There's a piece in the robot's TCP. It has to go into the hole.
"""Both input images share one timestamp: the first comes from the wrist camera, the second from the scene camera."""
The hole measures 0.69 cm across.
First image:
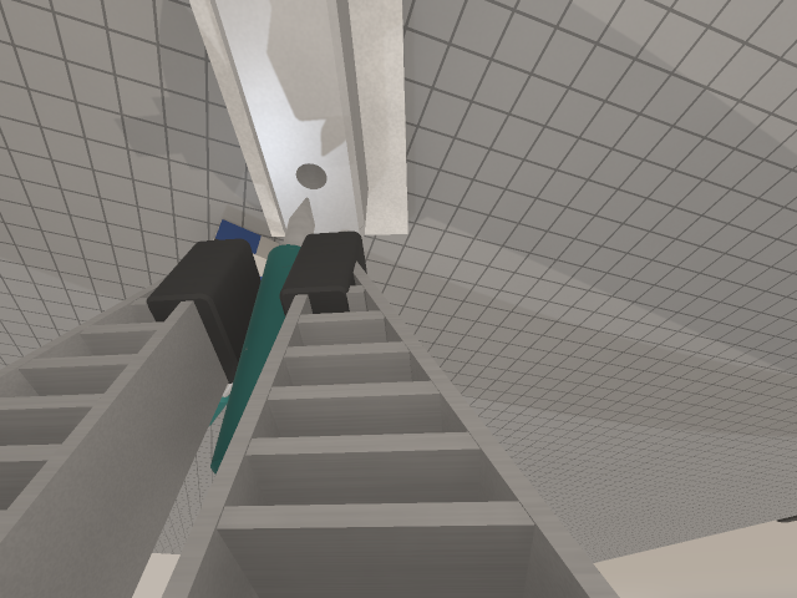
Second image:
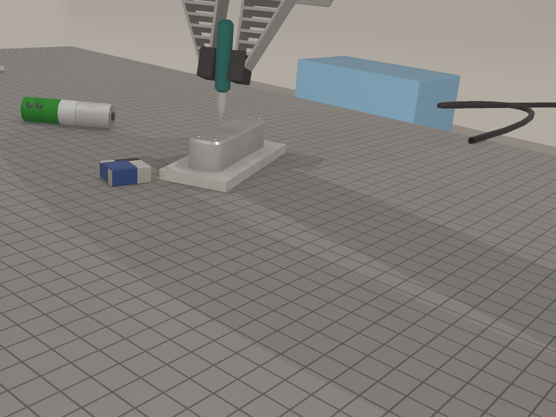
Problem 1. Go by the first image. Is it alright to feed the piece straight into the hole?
Yes. It's lined up and straight, so push it straight in.
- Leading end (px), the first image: [307, 199]
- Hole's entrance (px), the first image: [311, 176]
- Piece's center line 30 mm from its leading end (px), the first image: [282, 311]
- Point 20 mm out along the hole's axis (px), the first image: [297, 237]
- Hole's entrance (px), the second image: [219, 132]
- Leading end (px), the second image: [220, 119]
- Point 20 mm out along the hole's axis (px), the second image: [221, 100]
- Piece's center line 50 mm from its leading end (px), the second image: [225, 34]
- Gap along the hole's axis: 8.5 mm
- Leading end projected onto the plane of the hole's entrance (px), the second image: [220, 132]
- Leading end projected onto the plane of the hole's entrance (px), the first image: [312, 175]
